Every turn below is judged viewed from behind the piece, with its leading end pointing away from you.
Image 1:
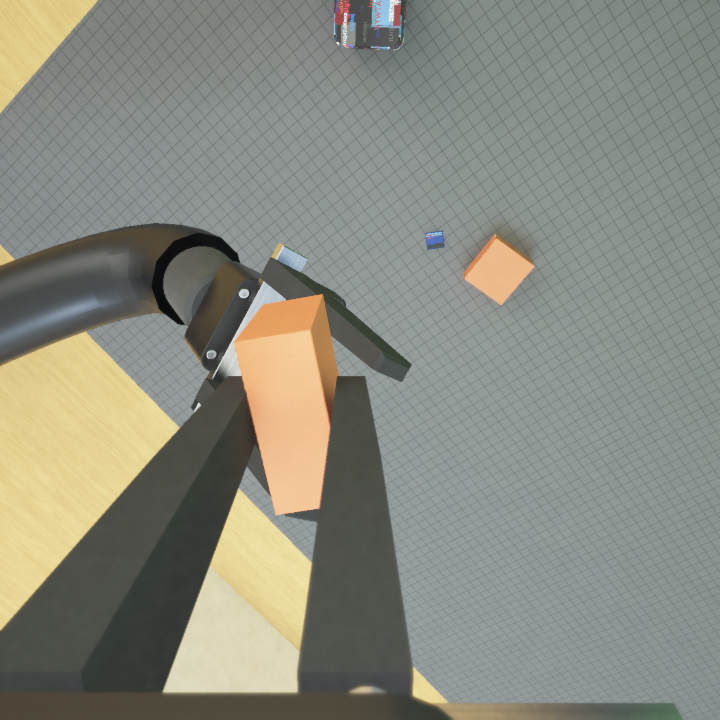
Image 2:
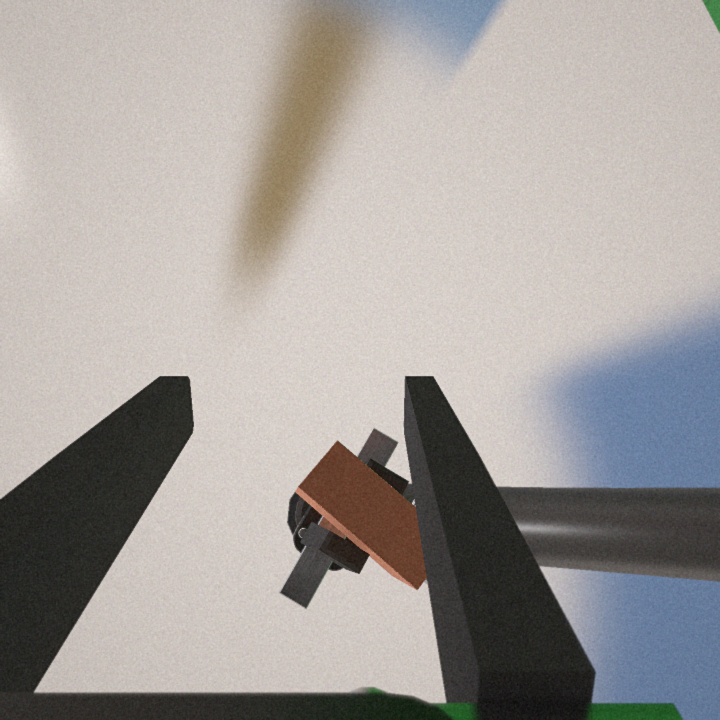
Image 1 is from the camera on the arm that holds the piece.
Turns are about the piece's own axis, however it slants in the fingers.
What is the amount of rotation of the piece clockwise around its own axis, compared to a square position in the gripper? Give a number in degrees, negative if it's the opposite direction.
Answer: -10

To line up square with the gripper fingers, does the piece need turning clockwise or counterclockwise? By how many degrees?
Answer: 10° clockwise
